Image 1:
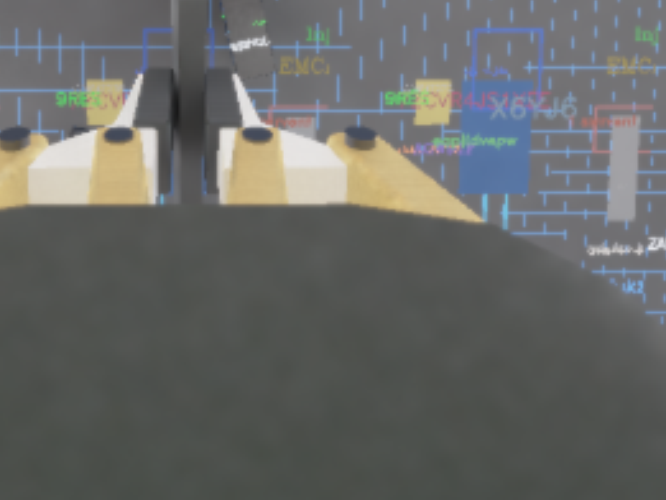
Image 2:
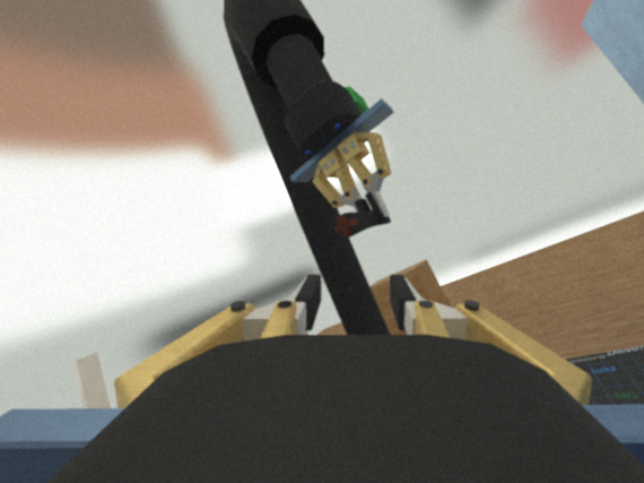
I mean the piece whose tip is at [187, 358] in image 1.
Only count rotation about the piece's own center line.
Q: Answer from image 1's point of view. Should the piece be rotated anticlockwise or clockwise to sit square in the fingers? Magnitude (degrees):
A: clockwise, 7°
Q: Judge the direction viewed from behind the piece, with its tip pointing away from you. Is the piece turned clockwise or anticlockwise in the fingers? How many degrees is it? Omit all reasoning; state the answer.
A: anticlockwise, 7°
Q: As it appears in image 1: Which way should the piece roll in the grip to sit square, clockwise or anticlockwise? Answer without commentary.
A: clockwise
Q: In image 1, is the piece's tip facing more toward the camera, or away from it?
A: away
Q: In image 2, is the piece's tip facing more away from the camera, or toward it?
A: toward
